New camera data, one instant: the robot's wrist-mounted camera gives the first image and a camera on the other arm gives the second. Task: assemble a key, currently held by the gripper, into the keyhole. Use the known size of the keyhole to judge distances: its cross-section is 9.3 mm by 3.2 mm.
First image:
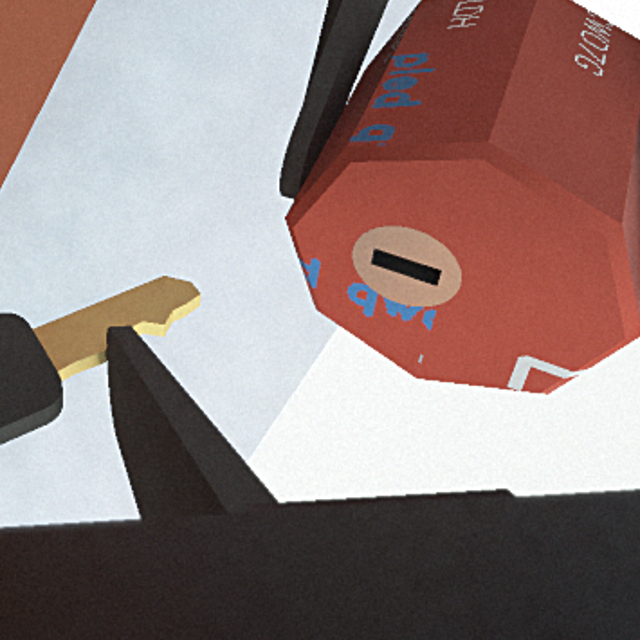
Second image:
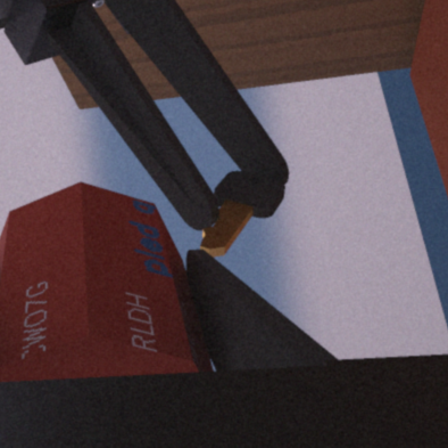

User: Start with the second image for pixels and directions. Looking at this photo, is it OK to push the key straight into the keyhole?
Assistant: Not yet. Swing the key's rear end 34 degrees left and 10 degrees to the near side, pivoting on its tip. Shift the key 2.46 cm left and 1.31 cm to the near side. Then push it straight in.
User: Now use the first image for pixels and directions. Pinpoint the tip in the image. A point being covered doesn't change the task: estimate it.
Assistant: (195, 293)
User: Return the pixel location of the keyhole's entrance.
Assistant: (405, 266)
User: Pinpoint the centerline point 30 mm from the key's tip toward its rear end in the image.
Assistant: (18, 367)
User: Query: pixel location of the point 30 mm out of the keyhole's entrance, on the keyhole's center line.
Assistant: (345, 422)
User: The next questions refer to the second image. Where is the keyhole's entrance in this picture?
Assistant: (107, 260)
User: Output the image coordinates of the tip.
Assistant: (204, 251)
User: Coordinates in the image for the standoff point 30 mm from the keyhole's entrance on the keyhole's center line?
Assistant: (100, 193)
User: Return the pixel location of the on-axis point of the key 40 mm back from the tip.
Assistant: (254, 186)
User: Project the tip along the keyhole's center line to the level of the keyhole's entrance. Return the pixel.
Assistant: (214, 281)
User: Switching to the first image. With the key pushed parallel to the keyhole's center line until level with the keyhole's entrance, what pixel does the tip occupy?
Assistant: (223, 246)
